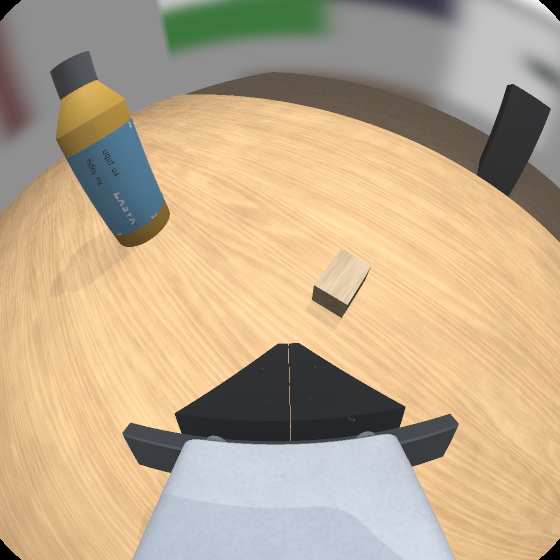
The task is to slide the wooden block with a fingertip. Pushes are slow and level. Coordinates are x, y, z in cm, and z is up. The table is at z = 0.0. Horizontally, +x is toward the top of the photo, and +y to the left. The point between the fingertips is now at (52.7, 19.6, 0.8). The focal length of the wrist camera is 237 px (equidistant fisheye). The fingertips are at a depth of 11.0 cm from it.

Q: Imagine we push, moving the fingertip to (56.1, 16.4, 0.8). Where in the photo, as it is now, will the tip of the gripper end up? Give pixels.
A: (345, 293)

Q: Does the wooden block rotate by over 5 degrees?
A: Yes.
